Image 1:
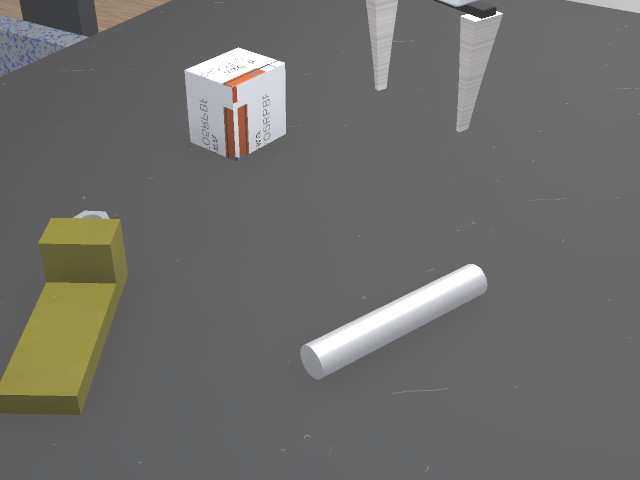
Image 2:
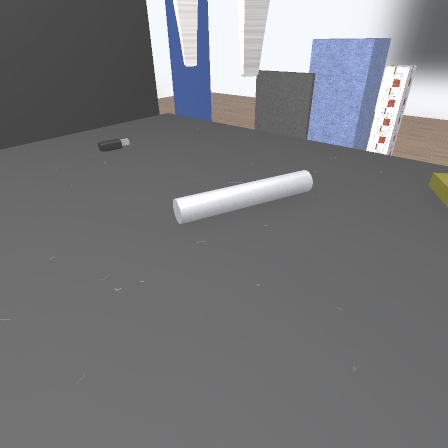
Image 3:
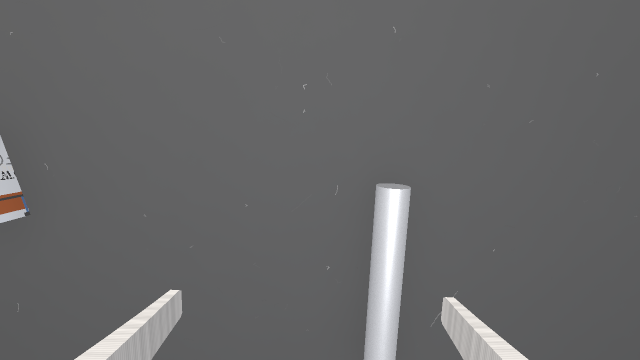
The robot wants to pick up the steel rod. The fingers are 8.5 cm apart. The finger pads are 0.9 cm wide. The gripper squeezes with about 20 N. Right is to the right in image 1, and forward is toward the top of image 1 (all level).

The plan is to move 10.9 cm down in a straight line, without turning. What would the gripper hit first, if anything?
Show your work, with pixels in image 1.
Path of the gripper's tip: (419, 108) to (409, 230)
Height above the table: 14.4 cm to 3.5 cm
Nothing is in the way.
Answer: Nothing
